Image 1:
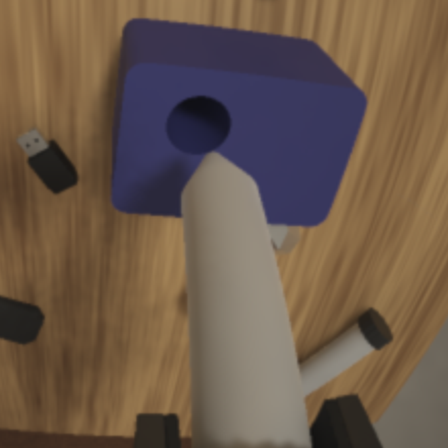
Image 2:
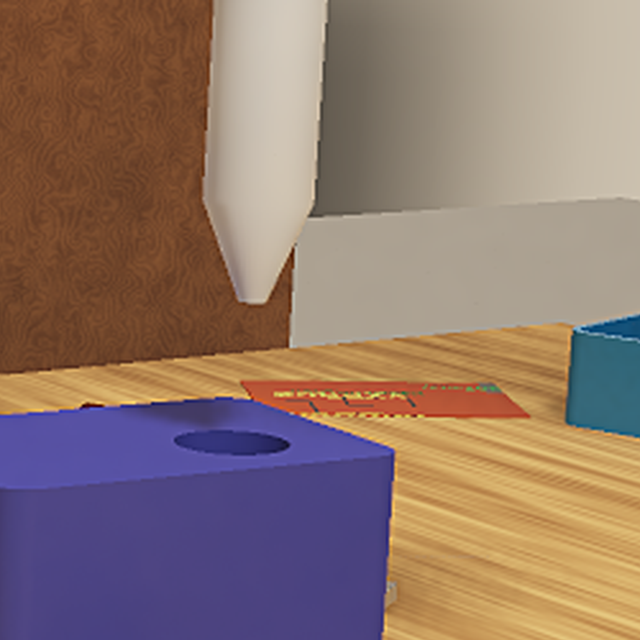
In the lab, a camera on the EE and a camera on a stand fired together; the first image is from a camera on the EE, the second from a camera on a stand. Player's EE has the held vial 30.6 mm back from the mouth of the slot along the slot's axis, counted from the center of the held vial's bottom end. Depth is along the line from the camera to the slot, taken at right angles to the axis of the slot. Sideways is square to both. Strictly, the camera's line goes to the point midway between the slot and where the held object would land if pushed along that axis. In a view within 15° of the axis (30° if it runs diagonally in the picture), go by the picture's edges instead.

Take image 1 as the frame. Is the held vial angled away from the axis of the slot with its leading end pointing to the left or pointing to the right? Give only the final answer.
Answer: right
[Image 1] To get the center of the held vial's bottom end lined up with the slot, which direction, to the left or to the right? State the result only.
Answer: left
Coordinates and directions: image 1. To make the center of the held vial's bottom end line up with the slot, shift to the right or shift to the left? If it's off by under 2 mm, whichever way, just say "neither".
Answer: neither
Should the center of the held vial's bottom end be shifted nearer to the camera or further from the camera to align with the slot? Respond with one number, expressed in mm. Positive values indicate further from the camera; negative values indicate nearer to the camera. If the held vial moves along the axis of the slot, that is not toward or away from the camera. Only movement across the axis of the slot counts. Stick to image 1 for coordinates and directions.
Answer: 4.0
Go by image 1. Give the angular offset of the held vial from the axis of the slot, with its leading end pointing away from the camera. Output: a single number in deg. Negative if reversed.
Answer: -1.4
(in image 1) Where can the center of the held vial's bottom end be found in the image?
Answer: (212, 159)
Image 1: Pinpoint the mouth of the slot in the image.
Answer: (198, 126)
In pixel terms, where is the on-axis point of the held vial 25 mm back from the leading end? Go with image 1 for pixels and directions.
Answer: (221, 209)
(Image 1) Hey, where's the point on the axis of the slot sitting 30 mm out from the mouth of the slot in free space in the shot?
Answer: (211, 169)
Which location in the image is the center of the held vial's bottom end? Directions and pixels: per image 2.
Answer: (252, 301)
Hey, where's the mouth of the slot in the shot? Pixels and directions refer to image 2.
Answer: (232, 442)
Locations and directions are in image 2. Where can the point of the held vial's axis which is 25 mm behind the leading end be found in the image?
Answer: (259, 179)
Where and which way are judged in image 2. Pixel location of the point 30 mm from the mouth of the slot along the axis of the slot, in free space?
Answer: (239, 301)
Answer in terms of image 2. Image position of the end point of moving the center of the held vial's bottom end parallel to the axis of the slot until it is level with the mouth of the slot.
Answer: (244, 446)
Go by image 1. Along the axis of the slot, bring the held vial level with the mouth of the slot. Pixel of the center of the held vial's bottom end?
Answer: (199, 115)
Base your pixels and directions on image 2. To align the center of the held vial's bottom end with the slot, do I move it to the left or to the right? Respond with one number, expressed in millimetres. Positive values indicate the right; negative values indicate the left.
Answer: -2.7
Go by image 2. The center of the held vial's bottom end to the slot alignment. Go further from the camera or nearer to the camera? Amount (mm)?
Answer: 3.3 mm further
